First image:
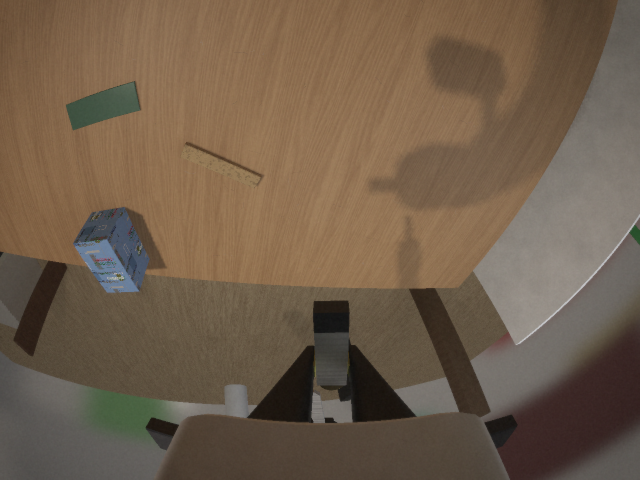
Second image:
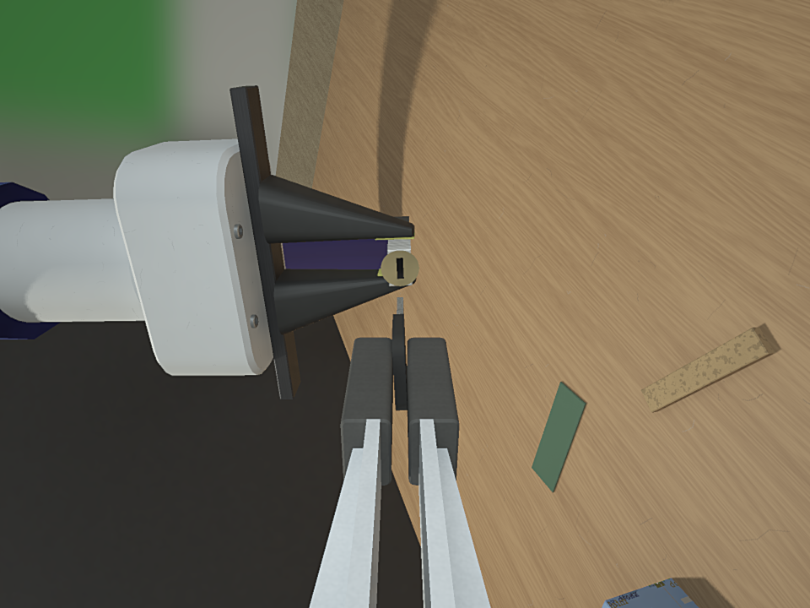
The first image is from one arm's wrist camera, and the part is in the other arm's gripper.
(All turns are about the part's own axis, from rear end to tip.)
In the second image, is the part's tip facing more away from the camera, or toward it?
away
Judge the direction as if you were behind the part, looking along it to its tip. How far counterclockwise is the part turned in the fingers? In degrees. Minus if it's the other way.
3
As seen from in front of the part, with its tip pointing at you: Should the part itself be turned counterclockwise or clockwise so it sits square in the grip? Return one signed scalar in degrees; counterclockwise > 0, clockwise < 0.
3
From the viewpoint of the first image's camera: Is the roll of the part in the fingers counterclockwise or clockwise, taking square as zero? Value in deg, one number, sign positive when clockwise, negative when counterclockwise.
3
